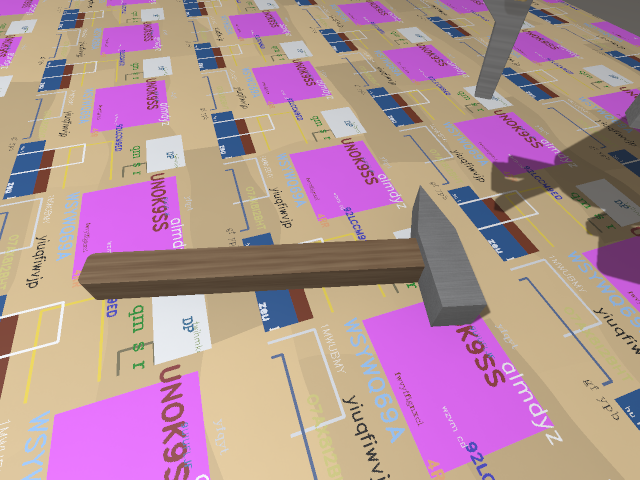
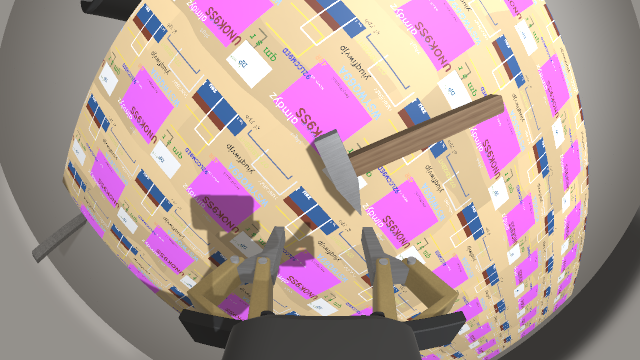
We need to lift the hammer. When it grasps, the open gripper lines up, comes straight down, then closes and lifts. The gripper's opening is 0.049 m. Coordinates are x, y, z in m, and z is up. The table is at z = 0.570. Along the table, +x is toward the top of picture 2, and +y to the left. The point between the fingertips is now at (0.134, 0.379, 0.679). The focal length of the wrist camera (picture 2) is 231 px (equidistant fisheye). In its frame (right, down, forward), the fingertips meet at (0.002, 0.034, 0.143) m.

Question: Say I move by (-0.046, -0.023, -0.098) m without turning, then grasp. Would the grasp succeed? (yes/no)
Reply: no
